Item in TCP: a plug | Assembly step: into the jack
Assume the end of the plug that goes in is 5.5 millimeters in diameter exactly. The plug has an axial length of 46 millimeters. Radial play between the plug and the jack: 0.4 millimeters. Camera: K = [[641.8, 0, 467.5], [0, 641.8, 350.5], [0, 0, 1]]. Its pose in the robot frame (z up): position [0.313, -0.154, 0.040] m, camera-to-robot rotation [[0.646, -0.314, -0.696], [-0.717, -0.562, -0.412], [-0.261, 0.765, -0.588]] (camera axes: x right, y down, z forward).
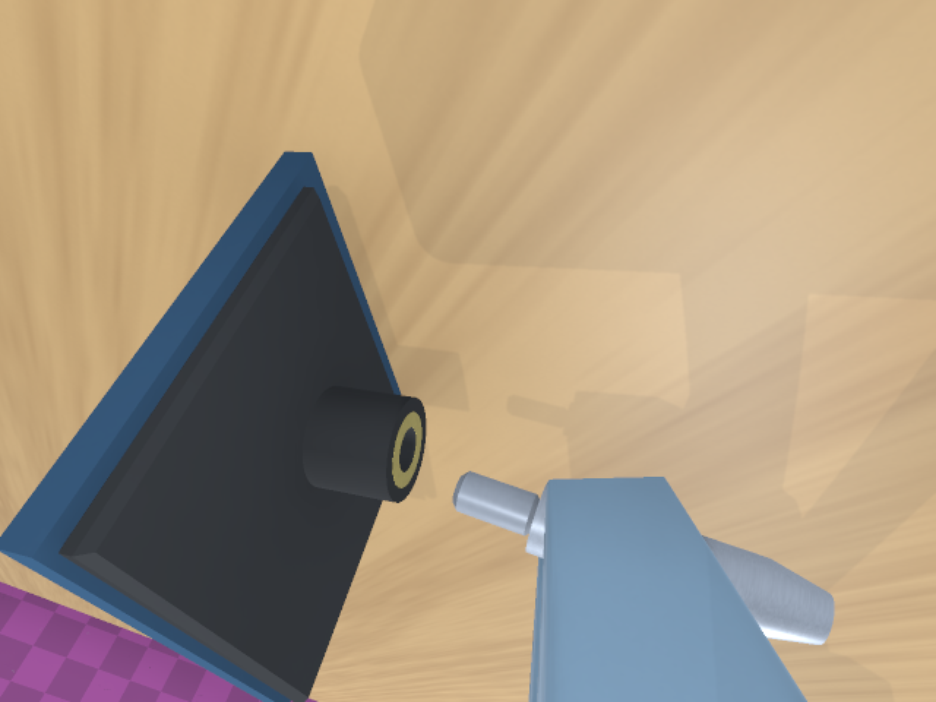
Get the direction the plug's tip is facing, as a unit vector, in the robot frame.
[-0.69, 0.72, -0.12]
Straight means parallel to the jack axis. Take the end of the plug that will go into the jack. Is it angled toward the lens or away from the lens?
Toward the lens
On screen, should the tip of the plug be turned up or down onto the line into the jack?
down
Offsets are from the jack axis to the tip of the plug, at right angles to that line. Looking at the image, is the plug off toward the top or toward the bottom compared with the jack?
It's off toward the bottom of the image.
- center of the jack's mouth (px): (407, 449)
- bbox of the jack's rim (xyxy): [399, 427, 416, 472]
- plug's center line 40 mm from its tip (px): (773, 600)
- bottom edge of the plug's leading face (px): (453, 503)
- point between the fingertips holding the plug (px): (597, 503)
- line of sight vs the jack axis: 70 deg
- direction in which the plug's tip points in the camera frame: [-0.93, -0.27, 0.25]
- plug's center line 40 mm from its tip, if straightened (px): (785, 550)
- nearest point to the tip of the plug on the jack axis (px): (463, 459)
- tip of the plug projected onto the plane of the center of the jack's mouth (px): (402, 478)
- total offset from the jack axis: 4.0 mm
